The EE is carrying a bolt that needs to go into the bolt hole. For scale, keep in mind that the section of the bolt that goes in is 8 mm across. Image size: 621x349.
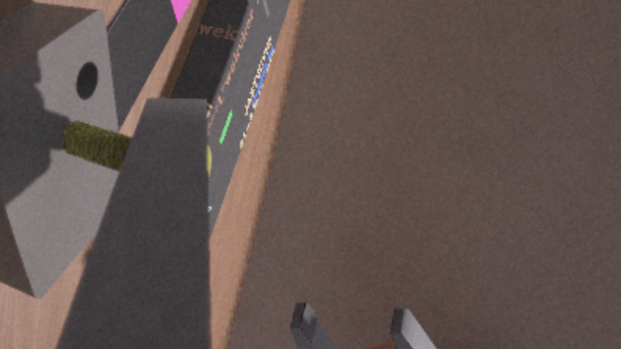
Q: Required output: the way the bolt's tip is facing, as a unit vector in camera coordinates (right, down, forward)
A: [-0.87, -0.25, 0.42]
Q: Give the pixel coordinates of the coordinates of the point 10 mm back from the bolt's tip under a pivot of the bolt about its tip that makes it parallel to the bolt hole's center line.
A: [110, 147]
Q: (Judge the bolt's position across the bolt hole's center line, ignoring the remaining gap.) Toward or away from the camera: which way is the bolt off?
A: Toward the camera
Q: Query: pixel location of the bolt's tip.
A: [72, 137]
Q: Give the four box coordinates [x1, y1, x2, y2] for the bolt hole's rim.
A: [76, 61, 98, 99]
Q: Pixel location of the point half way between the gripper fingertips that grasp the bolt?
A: [177, 149]
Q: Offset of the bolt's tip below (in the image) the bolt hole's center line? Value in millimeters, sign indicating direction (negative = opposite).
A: 13.1
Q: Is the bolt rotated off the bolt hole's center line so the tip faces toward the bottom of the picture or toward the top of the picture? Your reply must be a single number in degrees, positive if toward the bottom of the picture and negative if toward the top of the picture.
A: -2
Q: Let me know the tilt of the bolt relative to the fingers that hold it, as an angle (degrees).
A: 63
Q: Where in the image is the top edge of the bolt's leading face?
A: [77, 120]
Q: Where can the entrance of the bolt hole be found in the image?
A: [87, 80]
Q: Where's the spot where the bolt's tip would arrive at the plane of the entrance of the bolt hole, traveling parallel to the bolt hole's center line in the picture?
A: [65, 135]
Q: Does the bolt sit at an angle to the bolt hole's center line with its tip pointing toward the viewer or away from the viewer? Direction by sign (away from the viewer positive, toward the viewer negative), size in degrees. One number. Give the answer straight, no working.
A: 3
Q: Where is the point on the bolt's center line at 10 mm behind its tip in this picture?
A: [108, 148]
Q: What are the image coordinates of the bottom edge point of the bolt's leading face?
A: [68, 153]
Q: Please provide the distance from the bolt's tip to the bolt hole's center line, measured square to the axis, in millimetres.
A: 13.6
